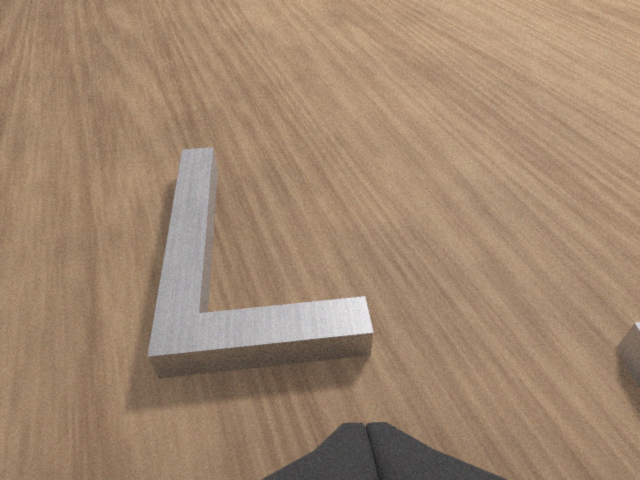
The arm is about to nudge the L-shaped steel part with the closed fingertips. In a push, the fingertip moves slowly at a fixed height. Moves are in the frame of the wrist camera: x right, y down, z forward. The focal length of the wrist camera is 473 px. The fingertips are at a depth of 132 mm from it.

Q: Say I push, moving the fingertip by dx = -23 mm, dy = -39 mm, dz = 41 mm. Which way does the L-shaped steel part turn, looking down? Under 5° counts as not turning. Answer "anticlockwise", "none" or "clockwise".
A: anticlockwise

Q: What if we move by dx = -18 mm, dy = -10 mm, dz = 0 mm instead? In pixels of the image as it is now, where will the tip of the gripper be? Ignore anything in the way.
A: (302, 407)
